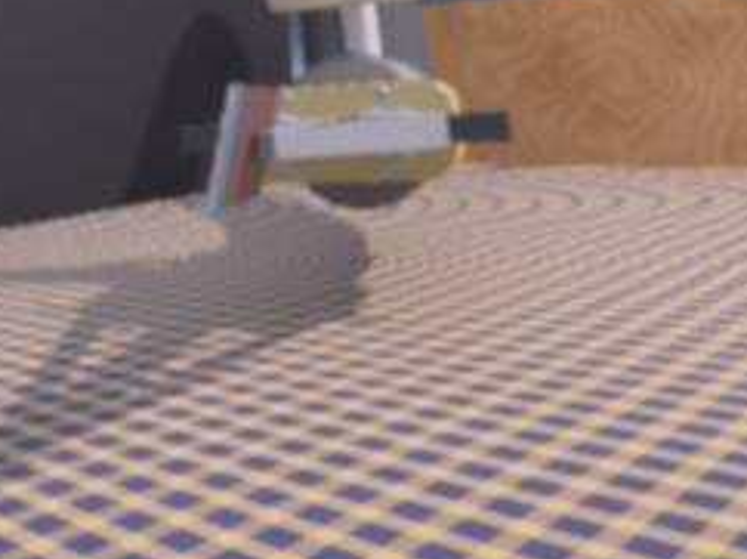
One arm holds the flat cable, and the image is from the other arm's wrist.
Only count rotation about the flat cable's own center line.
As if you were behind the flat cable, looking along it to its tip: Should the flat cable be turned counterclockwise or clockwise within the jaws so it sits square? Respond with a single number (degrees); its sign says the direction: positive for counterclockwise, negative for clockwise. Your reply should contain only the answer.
-16
